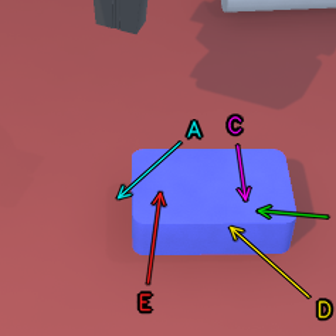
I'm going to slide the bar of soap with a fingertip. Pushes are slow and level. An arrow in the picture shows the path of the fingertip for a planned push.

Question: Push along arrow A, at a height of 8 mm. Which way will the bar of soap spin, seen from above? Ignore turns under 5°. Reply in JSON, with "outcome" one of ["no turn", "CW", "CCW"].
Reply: {"outcome": "CCW"}
